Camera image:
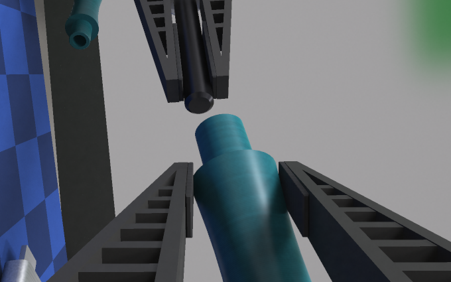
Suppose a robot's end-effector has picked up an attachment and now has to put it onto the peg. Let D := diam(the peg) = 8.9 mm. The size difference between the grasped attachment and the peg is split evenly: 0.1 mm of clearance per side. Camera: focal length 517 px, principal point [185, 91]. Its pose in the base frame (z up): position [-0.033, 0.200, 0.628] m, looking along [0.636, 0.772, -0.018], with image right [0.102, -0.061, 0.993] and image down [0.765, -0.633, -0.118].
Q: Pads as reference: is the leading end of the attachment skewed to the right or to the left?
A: Left
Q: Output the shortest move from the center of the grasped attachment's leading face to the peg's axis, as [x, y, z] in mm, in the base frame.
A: [-0.3, 0.0, -4.4]
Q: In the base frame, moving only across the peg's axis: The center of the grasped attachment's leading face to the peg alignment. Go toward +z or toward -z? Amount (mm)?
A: 4.4 mm -z
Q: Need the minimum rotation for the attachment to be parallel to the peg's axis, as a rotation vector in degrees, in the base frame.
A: [6, 0, -8]
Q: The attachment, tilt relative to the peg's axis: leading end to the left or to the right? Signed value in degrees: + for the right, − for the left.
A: -6
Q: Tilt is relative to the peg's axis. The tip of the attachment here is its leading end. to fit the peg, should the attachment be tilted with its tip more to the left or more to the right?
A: right
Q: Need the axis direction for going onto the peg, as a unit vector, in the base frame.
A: [0.00, 1.00, -0.01]
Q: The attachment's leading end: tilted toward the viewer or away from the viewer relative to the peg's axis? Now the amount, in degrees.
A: 8 degrees toward
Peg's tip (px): [199, 105]
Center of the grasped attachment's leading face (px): [218, 129]
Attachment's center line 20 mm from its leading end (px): [237, 188]
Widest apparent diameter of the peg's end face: 22 px
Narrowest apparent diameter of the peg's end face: 17 px
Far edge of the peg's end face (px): [200, 113]
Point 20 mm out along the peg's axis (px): [206, 154]
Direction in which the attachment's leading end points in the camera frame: [-0.19, -0.71, 0.68]
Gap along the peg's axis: 10.9 mm
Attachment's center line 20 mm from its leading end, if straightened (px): [228, 184]
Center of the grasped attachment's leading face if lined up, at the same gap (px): [203, 130]
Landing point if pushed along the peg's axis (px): [214, 104]
